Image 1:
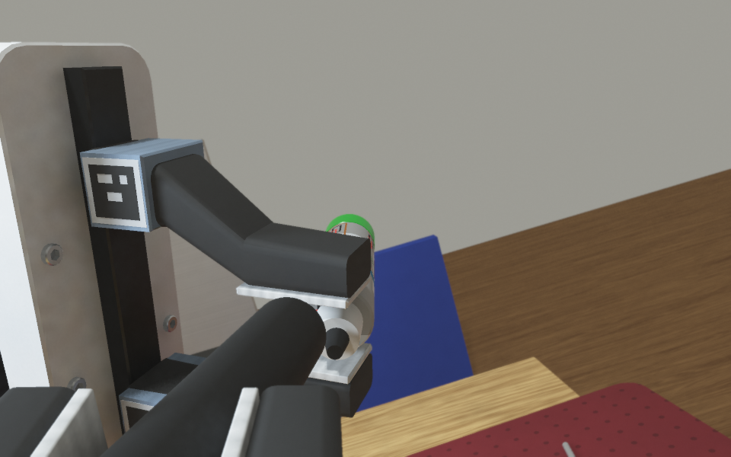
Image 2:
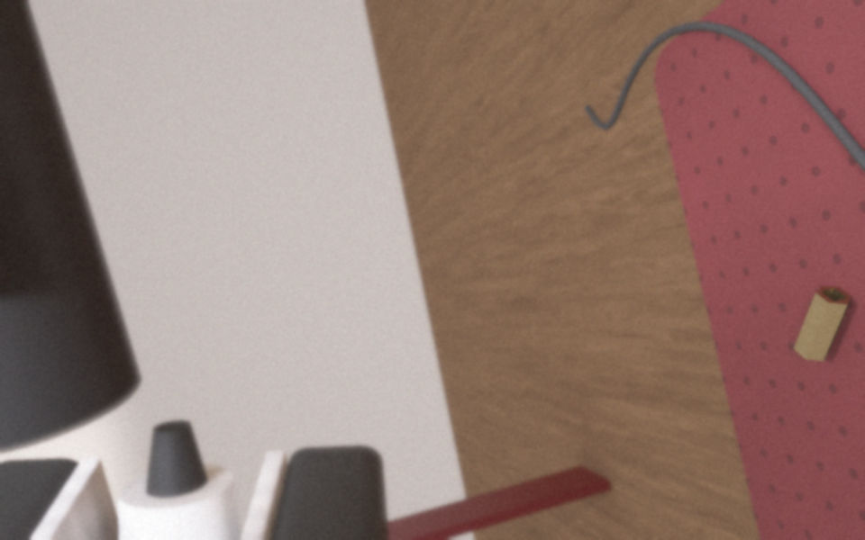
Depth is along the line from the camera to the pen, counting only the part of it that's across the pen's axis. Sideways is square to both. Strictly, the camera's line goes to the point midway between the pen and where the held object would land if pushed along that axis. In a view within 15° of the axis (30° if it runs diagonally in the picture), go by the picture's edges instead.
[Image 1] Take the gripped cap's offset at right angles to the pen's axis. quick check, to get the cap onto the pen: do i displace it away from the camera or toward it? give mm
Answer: away from the camera, 4.7 mm

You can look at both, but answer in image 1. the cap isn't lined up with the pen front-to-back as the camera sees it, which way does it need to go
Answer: back, away from the camera

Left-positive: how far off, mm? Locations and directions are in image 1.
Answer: 9.7 mm

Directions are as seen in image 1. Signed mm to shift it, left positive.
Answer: -9.7 mm

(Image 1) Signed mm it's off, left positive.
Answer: 9.7 mm

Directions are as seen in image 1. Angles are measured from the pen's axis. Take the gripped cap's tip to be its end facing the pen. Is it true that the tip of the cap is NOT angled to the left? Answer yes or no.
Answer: yes

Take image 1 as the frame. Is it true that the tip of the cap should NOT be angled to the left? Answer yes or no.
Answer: no

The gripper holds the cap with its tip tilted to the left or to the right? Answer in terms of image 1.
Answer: The tip is tilted to the right.

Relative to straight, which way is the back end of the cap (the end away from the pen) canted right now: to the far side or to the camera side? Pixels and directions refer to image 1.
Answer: Camera side

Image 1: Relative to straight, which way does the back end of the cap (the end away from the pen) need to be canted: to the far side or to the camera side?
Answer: Far side
